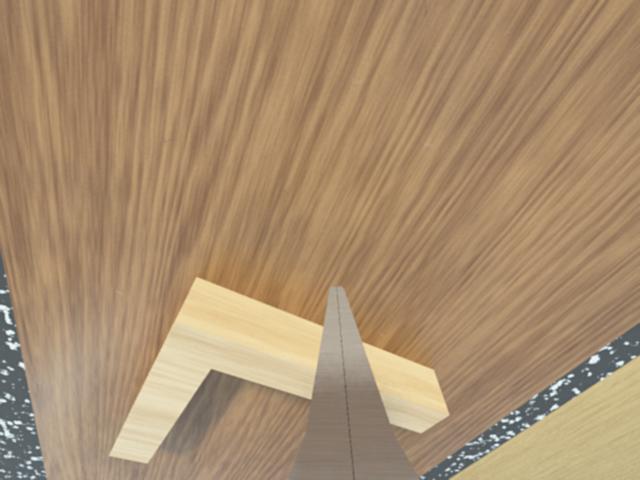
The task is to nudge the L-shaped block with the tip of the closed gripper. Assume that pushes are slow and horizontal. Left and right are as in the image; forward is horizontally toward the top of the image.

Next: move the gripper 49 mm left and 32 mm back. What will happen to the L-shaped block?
It slides, and turns counterclockwise by about 10° (seen from above).

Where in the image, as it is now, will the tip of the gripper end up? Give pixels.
[224, 344]

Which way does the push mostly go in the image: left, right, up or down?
left

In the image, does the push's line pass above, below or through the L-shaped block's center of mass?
Above it

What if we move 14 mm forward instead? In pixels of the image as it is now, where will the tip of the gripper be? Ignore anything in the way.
[337, 262]

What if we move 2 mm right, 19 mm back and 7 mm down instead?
[339, 311]
